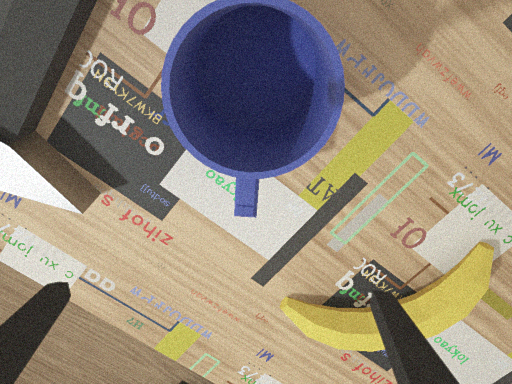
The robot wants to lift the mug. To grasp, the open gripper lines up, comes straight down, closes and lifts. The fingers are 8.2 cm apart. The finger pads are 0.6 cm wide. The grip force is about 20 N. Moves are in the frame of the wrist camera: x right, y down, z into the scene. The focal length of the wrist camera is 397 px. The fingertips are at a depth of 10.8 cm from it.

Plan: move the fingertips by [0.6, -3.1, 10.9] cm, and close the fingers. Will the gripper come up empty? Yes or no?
No

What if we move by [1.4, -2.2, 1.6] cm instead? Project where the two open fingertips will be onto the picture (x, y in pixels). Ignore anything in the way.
[137, 207] and [399, 214]

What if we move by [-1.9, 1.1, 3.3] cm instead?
[60, 296] and [290, 303]
